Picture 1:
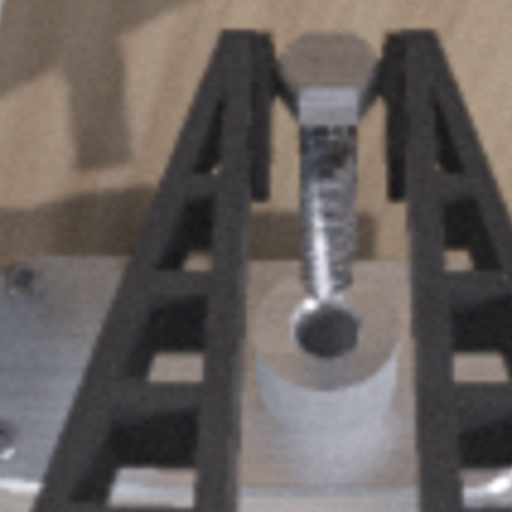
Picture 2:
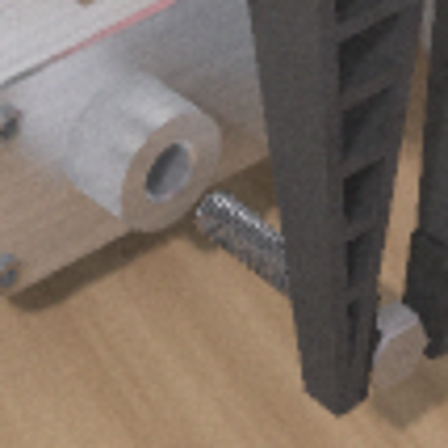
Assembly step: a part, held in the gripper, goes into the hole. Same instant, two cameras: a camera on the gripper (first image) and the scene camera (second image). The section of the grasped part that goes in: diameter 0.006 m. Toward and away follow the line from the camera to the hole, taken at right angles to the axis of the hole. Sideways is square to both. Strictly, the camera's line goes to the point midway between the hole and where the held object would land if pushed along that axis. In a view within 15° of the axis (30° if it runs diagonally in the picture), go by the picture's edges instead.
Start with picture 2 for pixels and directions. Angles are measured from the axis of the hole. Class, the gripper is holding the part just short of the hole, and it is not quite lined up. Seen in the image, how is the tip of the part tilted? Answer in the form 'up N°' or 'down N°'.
up 2°
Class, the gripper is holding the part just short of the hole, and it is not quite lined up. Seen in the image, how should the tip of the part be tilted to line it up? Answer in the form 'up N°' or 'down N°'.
down 2°
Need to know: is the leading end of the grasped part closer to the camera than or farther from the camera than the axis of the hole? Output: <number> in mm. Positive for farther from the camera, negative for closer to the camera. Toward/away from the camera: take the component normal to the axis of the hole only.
1
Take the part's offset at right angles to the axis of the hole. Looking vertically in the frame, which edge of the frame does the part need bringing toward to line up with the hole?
The top edge
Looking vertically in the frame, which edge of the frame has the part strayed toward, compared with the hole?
The bottom edge
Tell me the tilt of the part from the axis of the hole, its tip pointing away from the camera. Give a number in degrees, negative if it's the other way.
-2
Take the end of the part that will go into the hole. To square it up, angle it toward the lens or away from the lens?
Away from the lens
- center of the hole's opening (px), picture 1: (326, 327)
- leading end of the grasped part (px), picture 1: (326, 281)
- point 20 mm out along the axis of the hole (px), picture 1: (325, 222)
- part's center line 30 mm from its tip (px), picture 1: (328, 87)
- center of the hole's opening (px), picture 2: (170, 172)
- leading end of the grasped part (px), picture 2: (212, 210)
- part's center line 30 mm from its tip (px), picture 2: (379, 339)
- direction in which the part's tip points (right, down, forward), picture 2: [-0.63, -0.53, 0.57]
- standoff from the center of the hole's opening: 8 mm
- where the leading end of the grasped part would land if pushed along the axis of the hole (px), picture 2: (169, 180)
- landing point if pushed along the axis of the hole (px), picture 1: (326, 319)
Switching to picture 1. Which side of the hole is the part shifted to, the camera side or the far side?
The far side, 1 mm.
